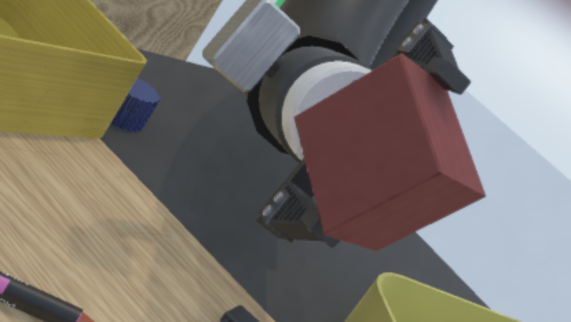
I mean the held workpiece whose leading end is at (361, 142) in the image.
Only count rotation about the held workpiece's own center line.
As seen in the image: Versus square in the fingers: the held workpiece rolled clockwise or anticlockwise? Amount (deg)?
30.4° clockwise
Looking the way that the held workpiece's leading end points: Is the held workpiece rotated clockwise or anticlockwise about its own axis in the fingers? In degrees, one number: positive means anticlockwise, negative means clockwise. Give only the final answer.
30.4
